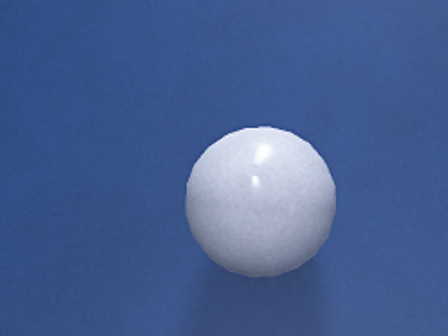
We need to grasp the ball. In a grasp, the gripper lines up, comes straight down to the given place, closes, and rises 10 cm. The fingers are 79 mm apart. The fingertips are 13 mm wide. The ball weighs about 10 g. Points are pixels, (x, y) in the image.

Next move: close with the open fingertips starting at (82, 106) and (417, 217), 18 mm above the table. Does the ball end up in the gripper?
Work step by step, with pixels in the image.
Way in: clear.
The fingers overlap it by 14 mm from their tips.
Width at the pads: 31 mm
Once gripped, the pads press on it about 15° from head-on.
Weight: about 10 g
Center of mass: (261, 201), 7 mm horizontally from the middle of where it's gripped
The pads can hold that.
Answer: Yes.
